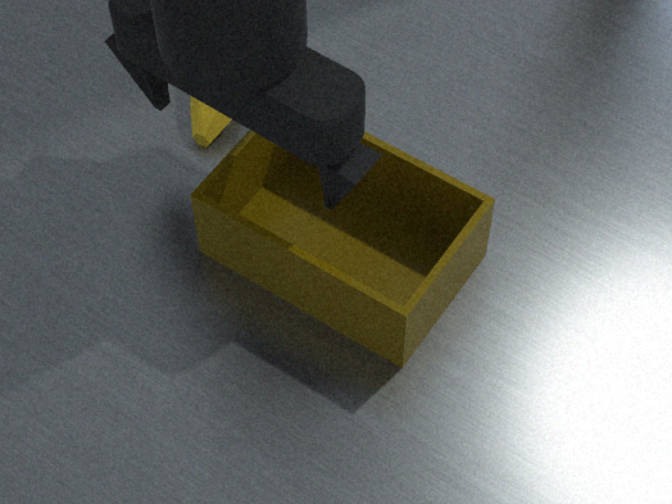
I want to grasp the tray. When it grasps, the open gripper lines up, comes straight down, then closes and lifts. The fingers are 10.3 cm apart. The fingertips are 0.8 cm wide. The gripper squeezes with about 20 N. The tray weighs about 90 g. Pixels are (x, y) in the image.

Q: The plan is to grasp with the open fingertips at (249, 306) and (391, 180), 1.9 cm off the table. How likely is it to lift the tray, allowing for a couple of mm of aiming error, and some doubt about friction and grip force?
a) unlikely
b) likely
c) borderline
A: c
